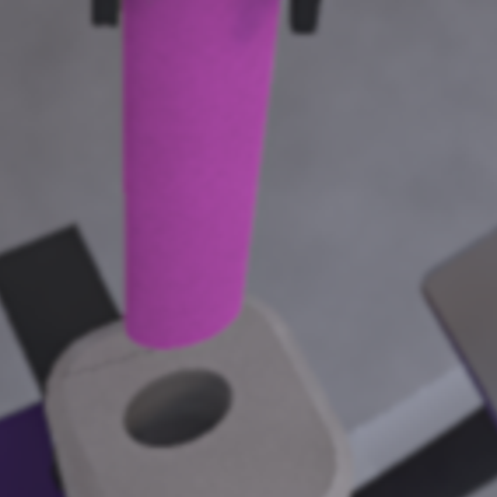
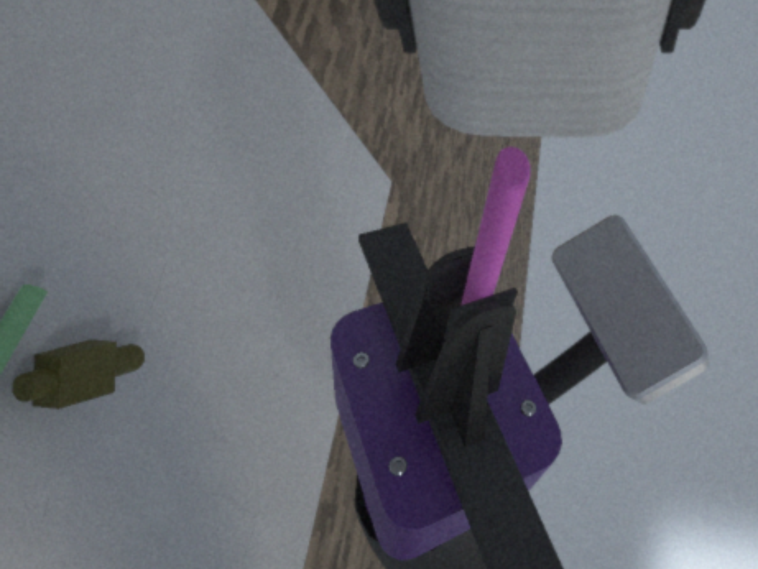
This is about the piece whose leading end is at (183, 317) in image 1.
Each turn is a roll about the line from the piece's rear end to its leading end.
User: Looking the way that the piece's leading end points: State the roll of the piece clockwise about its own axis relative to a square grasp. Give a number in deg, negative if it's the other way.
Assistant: -27
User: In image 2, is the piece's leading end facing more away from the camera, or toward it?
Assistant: Toward
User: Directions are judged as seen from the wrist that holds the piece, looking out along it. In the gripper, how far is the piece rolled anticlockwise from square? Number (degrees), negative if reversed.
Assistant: 27
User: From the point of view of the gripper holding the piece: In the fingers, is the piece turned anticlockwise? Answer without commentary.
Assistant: Yes
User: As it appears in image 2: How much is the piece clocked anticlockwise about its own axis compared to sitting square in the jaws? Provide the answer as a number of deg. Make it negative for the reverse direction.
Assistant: -27
